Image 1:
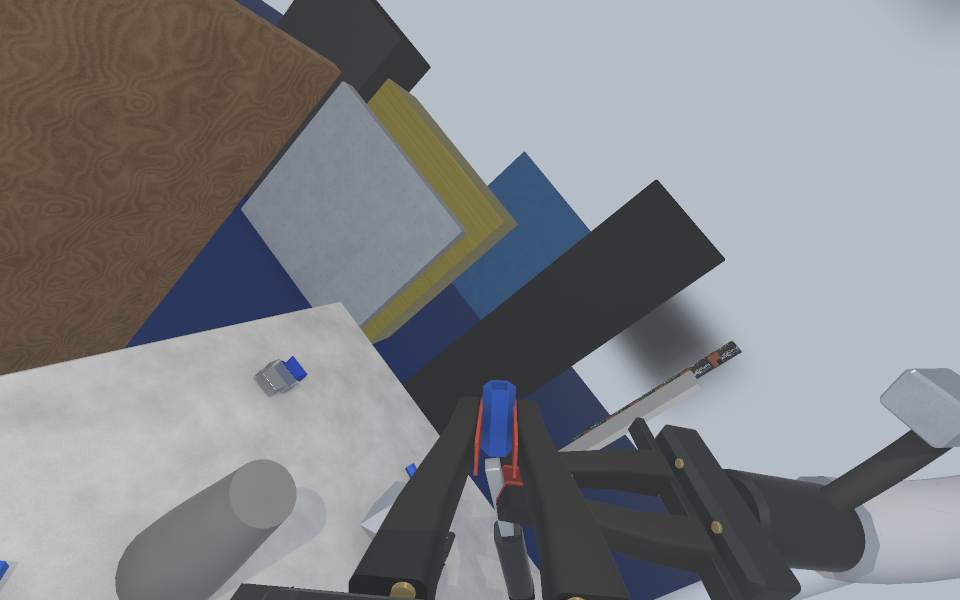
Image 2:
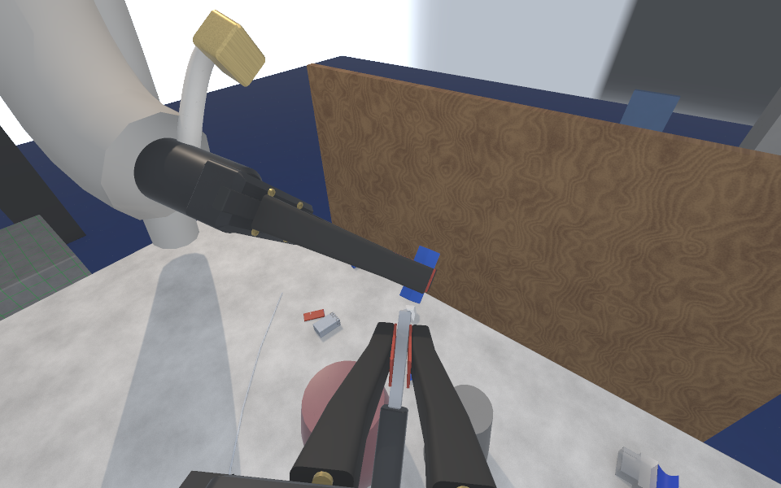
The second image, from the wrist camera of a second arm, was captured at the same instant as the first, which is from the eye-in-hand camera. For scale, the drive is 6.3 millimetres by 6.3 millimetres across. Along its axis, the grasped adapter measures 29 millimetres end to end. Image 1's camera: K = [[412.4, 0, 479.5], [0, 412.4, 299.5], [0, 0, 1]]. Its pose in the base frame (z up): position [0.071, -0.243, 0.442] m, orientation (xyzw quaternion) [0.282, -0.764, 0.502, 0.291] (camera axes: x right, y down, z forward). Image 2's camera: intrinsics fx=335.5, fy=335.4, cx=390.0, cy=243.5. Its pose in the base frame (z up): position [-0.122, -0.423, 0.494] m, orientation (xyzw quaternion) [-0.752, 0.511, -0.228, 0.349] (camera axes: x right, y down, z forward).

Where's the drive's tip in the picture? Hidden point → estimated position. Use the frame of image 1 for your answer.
(492, 463)
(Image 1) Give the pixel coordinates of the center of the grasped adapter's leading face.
(496, 449)
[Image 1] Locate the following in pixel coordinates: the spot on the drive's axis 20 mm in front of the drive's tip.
(484, 430)
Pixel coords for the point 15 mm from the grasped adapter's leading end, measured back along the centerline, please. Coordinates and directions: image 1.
(498, 417)
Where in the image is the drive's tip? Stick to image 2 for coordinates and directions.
(405, 310)
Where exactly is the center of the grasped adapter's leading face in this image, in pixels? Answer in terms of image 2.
(409, 299)
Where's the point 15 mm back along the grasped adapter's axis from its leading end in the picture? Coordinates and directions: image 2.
(420, 273)
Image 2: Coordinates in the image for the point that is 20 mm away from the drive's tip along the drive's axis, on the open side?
(409, 274)
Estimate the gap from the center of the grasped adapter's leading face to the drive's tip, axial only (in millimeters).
6
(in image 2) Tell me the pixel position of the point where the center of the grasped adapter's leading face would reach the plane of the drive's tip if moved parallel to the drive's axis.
(408, 310)
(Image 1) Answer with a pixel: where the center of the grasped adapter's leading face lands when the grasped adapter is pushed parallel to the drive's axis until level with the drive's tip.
(498, 458)
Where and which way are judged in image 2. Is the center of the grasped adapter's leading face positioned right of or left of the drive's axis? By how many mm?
2 mm right
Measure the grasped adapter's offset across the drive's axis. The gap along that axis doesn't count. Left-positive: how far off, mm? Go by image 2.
-2 mm
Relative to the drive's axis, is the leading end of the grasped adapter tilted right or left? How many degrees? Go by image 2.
15.8° left
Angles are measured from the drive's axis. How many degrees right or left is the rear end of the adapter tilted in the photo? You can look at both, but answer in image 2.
15.8° right.
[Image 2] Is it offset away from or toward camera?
Toward
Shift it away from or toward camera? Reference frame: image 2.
Away
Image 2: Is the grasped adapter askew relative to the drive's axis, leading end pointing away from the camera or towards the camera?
away
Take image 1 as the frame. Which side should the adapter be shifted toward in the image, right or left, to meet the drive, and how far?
Left, 3 mm
